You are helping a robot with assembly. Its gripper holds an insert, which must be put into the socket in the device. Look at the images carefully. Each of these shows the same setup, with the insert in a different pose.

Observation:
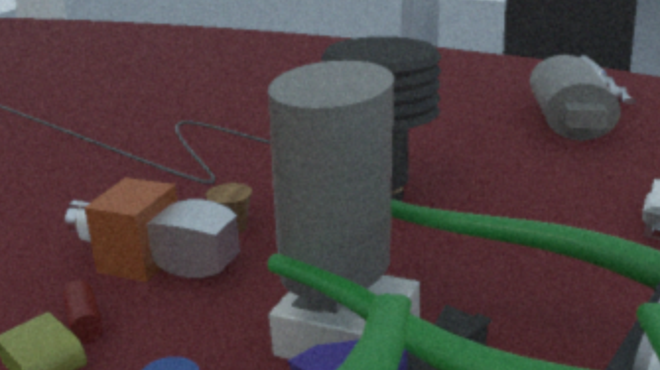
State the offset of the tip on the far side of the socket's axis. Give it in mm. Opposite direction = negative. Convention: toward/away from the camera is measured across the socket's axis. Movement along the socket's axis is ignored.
-2.7
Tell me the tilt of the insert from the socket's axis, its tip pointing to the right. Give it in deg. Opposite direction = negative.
-1
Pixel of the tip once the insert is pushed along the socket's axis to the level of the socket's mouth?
(336, 294)

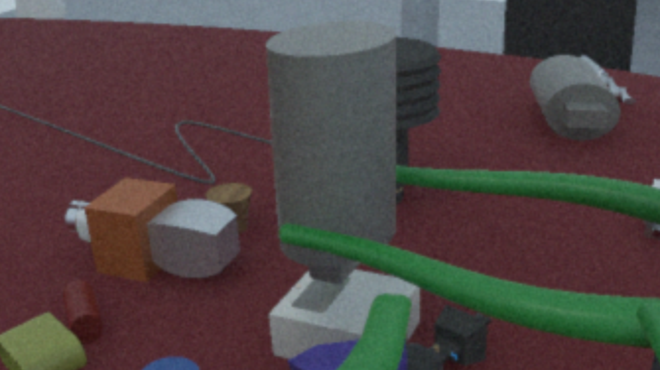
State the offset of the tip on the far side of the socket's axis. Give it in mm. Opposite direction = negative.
-9.6
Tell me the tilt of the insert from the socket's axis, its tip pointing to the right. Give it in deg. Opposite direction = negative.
0
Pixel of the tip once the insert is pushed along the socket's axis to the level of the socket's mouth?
(342, 304)

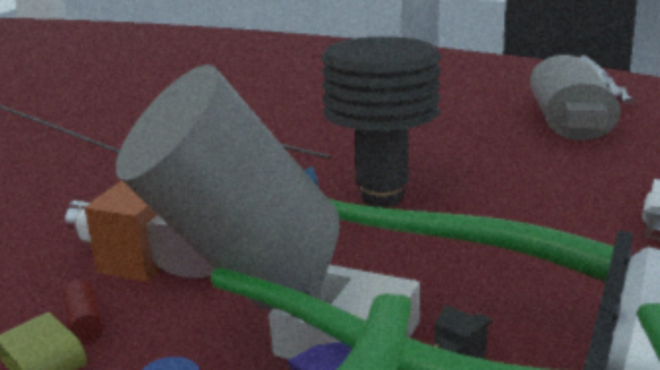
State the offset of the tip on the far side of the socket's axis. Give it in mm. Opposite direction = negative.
-4.5
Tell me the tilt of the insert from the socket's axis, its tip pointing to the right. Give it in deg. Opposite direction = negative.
+32
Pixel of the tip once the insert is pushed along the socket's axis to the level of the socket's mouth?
(315, 298)

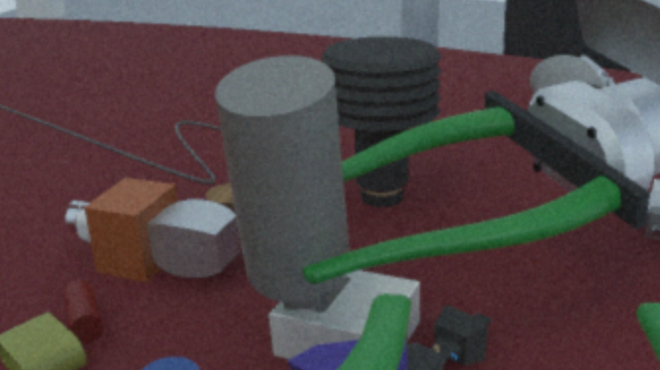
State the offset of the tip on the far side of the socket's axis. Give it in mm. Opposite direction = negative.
-1.2
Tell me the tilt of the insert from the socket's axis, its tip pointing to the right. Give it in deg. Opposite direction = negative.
+3
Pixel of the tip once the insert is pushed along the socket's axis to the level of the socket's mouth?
(302, 294)

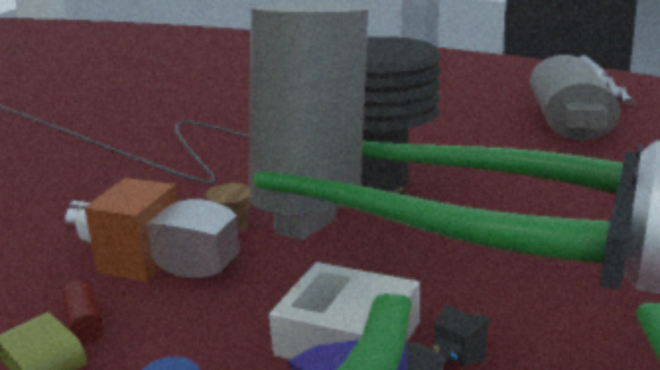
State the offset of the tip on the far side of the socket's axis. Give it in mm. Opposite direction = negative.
+13.4
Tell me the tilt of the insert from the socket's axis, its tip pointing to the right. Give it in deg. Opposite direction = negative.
-4
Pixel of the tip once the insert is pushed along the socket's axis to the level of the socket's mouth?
(308, 274)

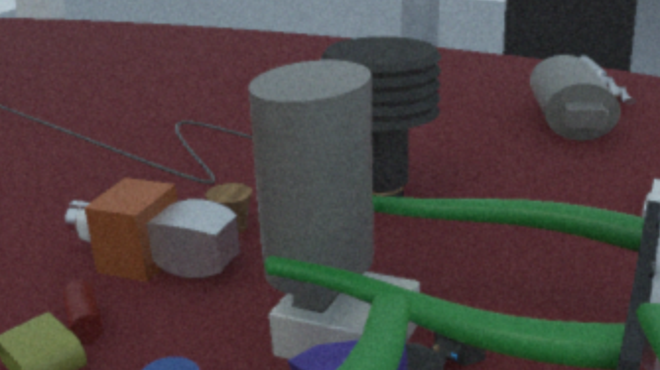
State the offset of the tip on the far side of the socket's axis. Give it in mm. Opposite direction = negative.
0.0
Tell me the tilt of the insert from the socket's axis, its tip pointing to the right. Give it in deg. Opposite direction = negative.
0
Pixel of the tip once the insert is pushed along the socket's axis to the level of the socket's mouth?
(321, 291)
